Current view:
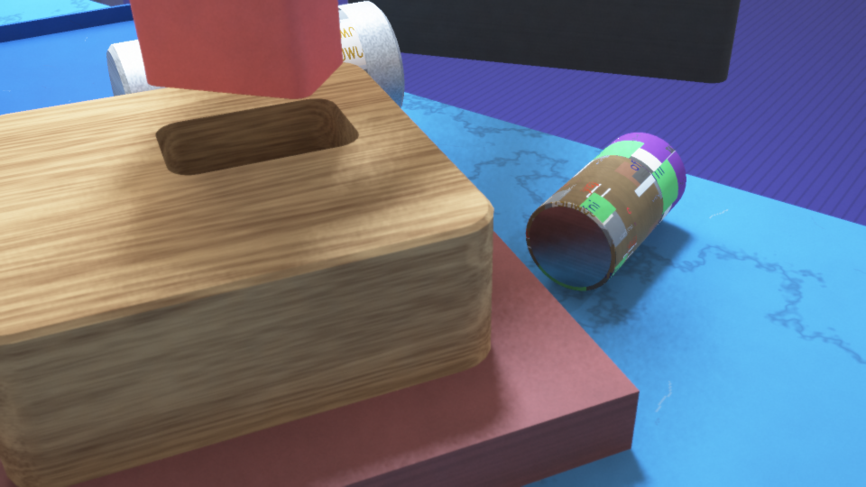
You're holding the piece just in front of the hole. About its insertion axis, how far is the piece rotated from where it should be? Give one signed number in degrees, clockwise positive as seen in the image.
+39°

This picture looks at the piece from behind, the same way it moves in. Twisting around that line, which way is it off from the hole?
Clockwise.

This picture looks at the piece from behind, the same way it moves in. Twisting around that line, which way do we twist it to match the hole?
Counterclockwise.
